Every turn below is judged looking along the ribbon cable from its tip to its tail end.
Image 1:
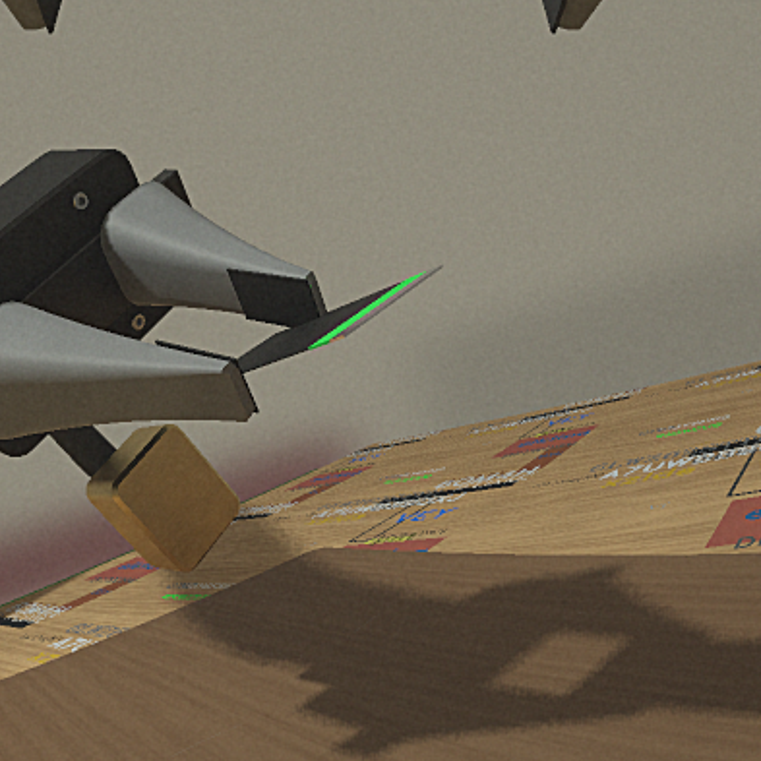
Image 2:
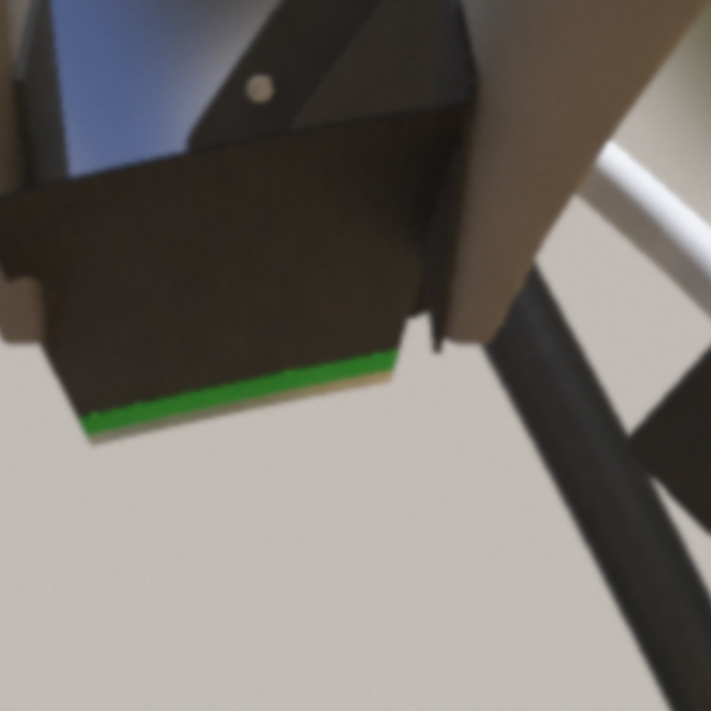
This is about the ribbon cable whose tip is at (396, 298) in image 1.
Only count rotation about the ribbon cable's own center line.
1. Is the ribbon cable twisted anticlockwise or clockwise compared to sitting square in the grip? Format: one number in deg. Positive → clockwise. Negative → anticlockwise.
+13
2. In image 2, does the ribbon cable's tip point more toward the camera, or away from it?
Away
